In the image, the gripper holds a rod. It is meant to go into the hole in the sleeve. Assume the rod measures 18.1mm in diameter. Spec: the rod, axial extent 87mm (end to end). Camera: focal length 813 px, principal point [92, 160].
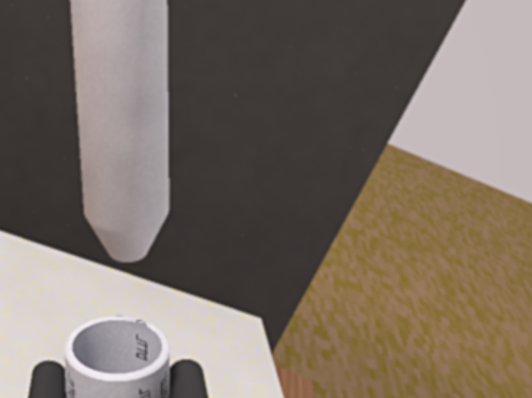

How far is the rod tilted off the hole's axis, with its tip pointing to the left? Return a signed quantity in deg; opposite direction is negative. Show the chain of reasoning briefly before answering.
Tip at [127, 251]
50 mm back along its center line: [119, 33]
If it were straight, that would be at [125, 27]
The difference has a component of 6.0 px to the left
At about 5.16 px/mm, that's 6.0 / 5.16 = 1.2 mm
Its back end leans asin(1.2 / 50) = 1° that way, so its tip points to the right
Answer: -1
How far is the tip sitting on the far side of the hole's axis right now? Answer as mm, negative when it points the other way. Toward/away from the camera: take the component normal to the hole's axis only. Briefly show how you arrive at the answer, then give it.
Tip at [127, 251], hole at [116, 345]
Gap along the axis ≈ 18.2 mm
Pushed straight in, it lands at [128, 320]
Its miss has a component of 24.7 px further from the camera
Scale that way ≈ 2.62 px/mm
Offset = 24.7 / 2.62 = 9.4 mm
Answer: 9.4
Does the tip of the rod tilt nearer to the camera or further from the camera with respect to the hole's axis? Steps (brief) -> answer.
Tip at [127, 251]
50 mm back along its center line: [119, 33]
If it were straight, that would be at [125, 27]
The difference has a component of 5.0 px nearer to the camera
At about 1.26 px/mm, that's 5.0 / 1.26 = 4.0 mm
Its back end leans asin(4.0 / 50) = 5° that way, so its tip points further from the camera
Answer: further
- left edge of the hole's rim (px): [71, 345]
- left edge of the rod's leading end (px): [108, 251]
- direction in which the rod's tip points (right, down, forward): [0.05, 0.89, 0.46]
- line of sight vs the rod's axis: 56°
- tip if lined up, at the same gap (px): [115, 273]
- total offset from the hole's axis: 9.8 mm
